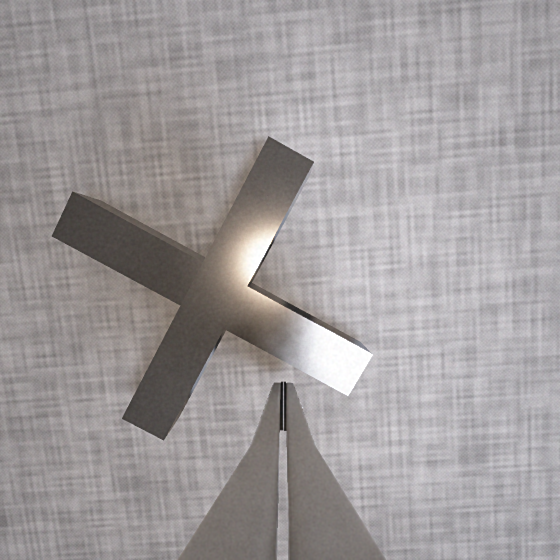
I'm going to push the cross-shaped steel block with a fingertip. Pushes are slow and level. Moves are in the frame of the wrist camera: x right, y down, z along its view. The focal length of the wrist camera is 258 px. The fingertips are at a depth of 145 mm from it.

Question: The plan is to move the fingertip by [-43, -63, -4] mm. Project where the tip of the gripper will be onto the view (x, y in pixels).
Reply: [204, 273]

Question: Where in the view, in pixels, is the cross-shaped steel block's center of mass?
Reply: [218, 293]

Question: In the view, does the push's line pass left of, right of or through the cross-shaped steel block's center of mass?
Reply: Through it

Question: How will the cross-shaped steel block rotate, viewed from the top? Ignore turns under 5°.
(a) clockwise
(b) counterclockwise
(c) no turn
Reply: c
